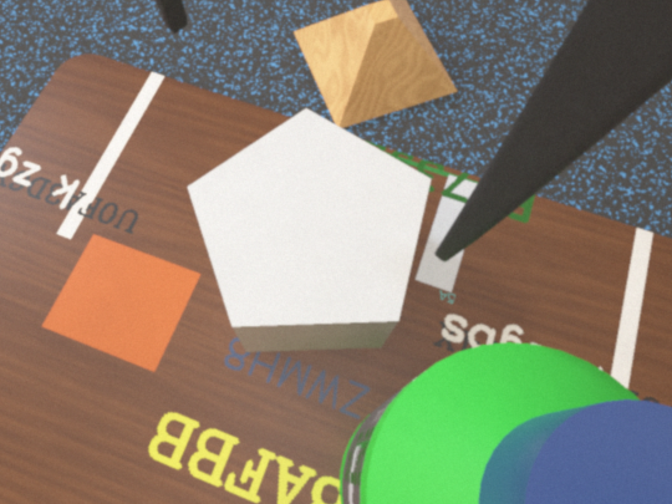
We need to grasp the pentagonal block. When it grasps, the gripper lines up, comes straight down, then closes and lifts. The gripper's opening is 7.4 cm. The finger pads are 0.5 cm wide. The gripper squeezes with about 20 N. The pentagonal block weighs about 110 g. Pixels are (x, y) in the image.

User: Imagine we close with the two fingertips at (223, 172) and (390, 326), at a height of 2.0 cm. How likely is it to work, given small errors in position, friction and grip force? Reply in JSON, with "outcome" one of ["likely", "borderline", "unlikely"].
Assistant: {"outcome": "borderline"}
